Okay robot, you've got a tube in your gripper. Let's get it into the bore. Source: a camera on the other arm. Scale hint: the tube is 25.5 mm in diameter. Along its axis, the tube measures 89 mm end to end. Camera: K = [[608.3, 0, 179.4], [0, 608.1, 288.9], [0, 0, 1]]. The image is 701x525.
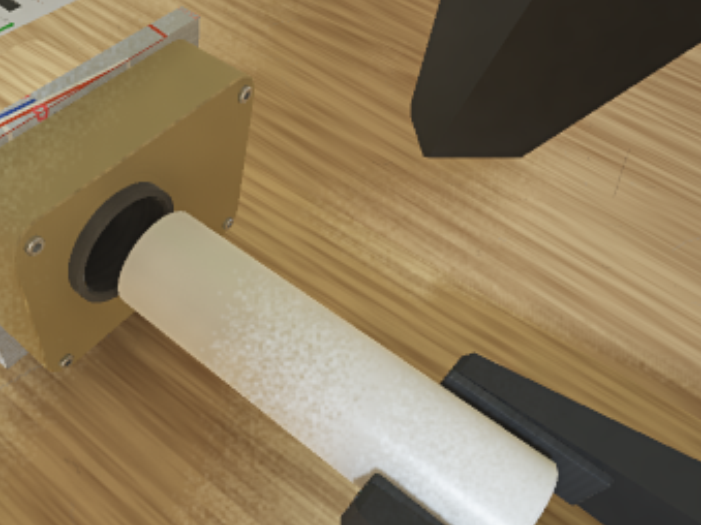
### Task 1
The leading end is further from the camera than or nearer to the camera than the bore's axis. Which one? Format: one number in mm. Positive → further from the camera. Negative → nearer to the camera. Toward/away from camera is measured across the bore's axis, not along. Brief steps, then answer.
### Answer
Leading end at x=157, y=258, bore at x=128, y=248
Gap along the axis ≈ 7.1 mm
Pushed straight in, it lands at x=135, y=242
Its miss has a component of 2.2 px further from the camera
Scale that way ≈ 1.99 px/mm
Offset = 2.2 / 1.99 = 1.1 mm
So: 1.1
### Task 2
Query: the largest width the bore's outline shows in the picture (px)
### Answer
112 px
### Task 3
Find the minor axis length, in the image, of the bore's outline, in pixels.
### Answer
53 px
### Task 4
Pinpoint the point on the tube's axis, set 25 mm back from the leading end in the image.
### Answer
x=239, y=319
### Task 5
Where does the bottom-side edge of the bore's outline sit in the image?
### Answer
x=94, y=292
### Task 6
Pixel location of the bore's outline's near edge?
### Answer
x=105, y=230
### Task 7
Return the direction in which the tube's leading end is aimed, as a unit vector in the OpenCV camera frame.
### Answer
[-0.74, -0.55, 0.38]
